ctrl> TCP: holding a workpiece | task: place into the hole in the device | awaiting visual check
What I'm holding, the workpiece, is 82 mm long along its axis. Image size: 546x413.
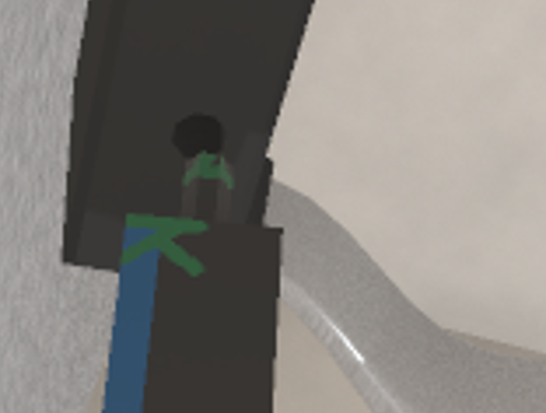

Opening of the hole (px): (199, 136)
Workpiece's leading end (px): (209, 171)
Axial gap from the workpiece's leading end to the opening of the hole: 9.9 mm
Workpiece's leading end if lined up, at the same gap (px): (199, 201)
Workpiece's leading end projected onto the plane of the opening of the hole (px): (208, 106)
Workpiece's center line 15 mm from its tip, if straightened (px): (210, 280)

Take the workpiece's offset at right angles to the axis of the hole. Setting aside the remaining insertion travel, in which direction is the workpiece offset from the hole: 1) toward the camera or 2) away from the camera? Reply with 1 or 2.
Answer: 1

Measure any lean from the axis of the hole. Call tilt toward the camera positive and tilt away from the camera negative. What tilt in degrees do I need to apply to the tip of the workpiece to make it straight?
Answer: -4°

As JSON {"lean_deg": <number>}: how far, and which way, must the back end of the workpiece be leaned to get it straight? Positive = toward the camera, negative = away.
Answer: {"lean_deg": 4}
